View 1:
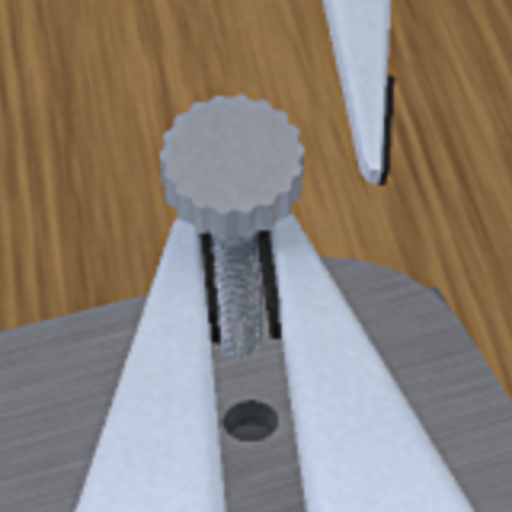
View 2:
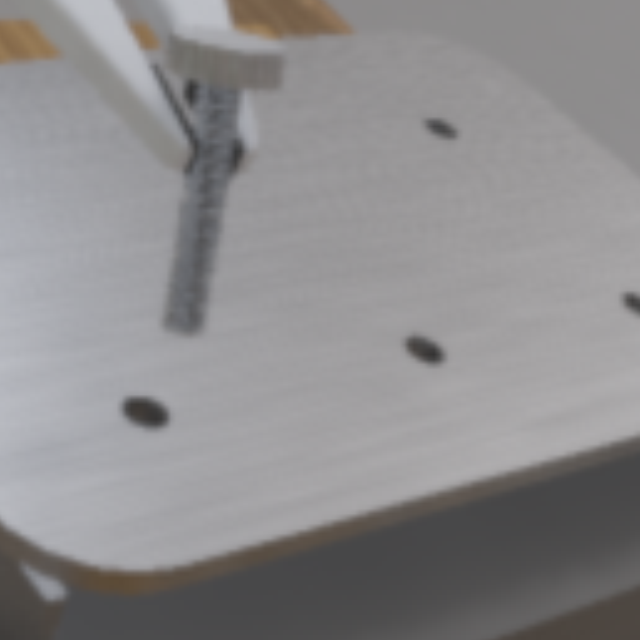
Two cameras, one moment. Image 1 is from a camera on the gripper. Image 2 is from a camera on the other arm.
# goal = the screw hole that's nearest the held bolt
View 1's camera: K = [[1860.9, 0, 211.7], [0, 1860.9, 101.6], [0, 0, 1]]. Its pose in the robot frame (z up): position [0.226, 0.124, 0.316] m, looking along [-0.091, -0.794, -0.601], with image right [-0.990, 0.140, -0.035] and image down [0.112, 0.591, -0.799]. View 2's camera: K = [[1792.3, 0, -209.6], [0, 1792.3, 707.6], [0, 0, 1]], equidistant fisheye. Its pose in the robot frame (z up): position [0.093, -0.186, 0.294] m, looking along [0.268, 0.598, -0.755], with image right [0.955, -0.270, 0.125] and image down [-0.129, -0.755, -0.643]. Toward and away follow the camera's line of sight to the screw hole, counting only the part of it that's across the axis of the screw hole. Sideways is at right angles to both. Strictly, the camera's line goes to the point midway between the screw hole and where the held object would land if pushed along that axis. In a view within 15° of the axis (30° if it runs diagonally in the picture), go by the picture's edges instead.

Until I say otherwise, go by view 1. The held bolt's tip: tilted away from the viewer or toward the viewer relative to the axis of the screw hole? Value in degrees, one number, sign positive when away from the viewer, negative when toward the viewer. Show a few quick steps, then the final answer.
Tip at [236, 337]
30 mm back along its center line: [233, 197]
If it were straight, that would be at [229, 134]
The difference has a component of 53.2 px toward the viewer
At about 6.0 px/mm, that's 53.2 / 6.0 = 8.9 mm
Its tail end leans asin(8.9 / 30) = 17° that way, so its tip points away from the viewer
Answer: 17
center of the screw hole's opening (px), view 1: [250, 421]
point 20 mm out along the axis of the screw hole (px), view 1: [246, 299]
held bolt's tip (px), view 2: [182, 328]
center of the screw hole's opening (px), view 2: [145, 412]
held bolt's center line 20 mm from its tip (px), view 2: [206, 179]
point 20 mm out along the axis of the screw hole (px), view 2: [185, 292]
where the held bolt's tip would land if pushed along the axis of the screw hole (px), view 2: [154, 411]
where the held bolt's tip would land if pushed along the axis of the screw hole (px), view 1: [240, 422]
